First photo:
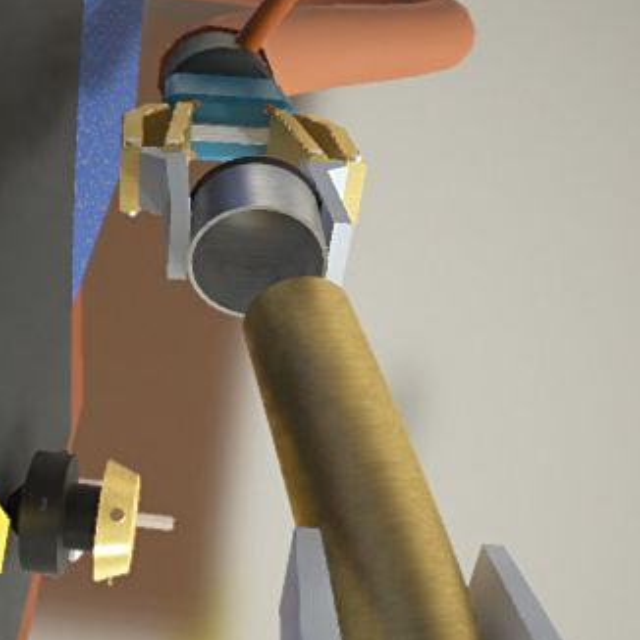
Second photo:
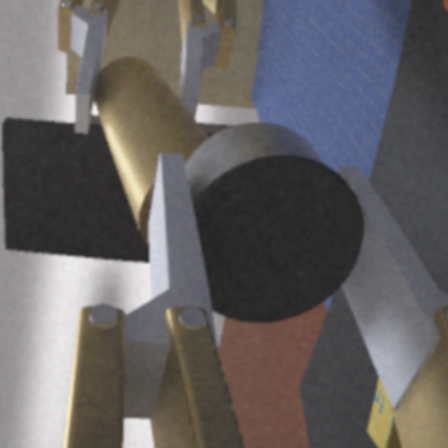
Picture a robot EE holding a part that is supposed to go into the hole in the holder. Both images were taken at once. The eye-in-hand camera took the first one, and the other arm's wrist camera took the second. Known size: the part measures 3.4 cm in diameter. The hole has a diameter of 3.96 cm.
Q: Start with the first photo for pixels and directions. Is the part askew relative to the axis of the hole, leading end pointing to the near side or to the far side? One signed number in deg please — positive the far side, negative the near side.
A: -1.9

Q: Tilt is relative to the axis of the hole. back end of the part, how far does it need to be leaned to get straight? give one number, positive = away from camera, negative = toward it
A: -1.9°

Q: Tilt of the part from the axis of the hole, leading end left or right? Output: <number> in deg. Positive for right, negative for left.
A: -9.1

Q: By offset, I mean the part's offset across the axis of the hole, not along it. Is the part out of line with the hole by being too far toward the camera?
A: No

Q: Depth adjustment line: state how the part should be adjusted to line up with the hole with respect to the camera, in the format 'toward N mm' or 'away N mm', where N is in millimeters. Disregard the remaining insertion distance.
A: toward 15 mm

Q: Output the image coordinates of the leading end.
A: (297, 320)

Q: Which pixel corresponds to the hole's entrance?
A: (257, 264)

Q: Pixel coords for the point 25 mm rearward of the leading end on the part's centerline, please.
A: (318, 378)

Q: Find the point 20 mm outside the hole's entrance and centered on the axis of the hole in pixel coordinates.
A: (260, 306)

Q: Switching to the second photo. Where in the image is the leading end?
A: (195, 214)

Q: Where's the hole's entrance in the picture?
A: (252, 194)

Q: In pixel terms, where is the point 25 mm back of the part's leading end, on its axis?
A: (175, 178)

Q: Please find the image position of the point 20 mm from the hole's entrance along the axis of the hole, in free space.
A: (240, 166)

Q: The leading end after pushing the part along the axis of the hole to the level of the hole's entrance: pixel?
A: (198, 230)

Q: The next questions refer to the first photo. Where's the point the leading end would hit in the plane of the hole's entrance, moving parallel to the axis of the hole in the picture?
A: (295, 300)

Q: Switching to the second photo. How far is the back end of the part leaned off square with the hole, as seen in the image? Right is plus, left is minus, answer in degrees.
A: -8.4°

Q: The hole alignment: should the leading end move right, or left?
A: right

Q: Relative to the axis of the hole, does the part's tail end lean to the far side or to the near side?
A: near side

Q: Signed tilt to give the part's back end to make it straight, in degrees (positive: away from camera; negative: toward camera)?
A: +4.0°
